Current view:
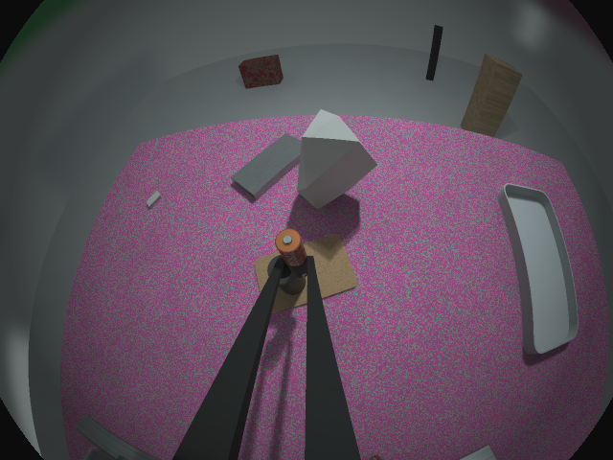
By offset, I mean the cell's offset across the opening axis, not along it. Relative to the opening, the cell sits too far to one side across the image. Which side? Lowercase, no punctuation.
right
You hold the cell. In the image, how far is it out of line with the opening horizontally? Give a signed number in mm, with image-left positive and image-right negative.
-15.5 mm
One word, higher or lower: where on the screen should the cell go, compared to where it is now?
higher
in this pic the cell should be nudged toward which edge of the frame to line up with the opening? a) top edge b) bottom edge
a
